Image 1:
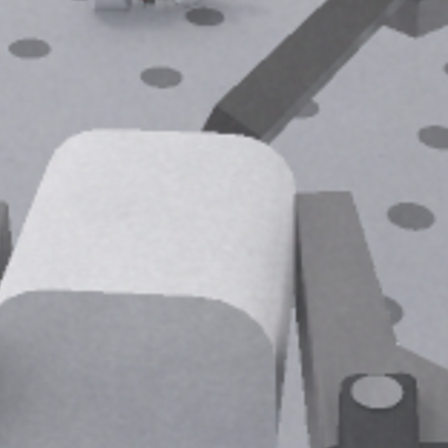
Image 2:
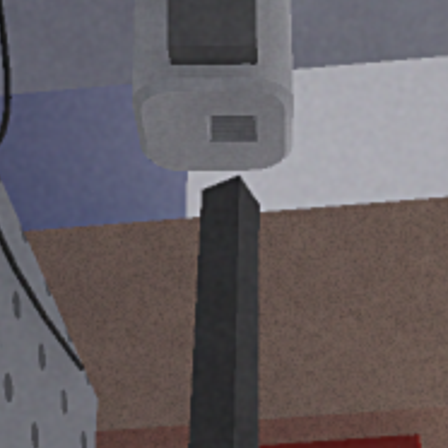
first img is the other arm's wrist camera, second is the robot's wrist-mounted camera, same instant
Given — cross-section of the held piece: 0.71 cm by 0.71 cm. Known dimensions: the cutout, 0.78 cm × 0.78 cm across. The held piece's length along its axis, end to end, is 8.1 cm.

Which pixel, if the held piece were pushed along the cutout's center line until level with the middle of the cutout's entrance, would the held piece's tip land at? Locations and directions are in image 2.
[229, 117]

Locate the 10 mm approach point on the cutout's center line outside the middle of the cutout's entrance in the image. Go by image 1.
[194, 158]

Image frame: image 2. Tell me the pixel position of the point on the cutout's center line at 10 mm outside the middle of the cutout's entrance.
[232, 180]

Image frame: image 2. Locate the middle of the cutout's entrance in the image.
[232, 129]

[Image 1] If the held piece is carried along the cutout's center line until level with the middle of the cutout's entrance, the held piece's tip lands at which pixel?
[213, 206]

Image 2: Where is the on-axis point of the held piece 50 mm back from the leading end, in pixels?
[224, 434]

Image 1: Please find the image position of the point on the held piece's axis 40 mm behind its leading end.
[351, 16]

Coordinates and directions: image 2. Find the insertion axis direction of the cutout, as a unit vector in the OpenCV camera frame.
[-0.03, -0.94, 0.34]

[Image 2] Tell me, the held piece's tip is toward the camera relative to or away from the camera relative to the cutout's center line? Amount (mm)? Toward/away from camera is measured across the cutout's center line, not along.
Toward, 3 mm

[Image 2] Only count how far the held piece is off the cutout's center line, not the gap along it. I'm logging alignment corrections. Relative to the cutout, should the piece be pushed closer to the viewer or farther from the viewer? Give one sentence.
It should be pushed farther from the viewer.

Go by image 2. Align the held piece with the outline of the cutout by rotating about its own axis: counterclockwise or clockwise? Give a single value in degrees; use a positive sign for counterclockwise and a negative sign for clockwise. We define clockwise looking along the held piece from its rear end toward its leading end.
-26

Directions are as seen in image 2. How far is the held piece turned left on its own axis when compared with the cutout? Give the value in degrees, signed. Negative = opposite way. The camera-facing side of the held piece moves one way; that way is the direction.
26

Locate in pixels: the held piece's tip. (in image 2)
[230, 197]

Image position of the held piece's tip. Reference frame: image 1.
[227, 140]

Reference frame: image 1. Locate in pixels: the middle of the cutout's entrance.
[183, 203]

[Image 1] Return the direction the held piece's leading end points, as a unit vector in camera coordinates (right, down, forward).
[-0.44, 0.45, -0.78]

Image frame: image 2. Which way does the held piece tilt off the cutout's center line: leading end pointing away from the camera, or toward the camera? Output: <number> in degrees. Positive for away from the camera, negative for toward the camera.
21

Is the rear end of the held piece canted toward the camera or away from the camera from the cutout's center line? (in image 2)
Toward

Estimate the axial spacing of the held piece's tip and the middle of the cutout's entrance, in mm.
15 mm

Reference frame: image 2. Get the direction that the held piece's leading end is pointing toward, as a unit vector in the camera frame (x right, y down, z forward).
[-0.02, -0.76, 0.65]
